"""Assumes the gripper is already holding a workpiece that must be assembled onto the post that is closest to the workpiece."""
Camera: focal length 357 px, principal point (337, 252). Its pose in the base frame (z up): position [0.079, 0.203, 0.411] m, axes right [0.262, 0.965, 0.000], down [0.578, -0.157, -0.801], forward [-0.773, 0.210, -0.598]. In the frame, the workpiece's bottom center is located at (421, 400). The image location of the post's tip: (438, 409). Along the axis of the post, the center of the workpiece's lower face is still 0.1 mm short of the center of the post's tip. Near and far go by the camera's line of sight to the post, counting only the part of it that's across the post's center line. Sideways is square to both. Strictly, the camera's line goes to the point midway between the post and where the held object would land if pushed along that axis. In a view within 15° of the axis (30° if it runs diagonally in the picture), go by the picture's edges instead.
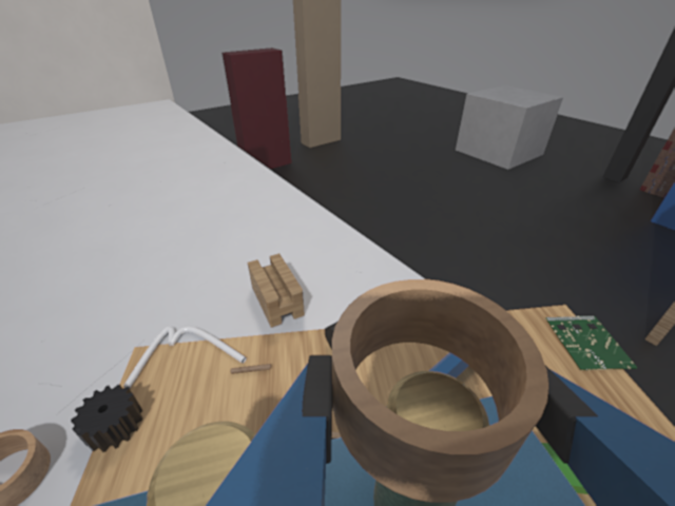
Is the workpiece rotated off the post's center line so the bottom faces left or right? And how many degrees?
0°
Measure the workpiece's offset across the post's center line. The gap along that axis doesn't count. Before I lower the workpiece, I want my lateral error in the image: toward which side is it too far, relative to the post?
The left.
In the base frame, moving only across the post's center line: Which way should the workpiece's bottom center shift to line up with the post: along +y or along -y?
+y
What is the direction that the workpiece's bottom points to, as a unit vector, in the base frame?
[0.00, 0.00, -1.00]
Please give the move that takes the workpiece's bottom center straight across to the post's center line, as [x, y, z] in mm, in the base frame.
[3.0, 3.1, 0.0]
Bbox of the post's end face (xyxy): [396, 373, 482, 453]
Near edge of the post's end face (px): (428, 448)
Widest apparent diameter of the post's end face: 93 px
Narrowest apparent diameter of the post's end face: 73 px
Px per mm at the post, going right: 4.6
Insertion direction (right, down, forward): [0.00, 0.80, 0.60]
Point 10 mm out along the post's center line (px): (446, 384)
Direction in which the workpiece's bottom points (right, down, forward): [0.00, 0.80, 0.60]
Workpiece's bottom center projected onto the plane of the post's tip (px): (420, 401)
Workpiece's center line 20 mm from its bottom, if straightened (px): (434, 347)
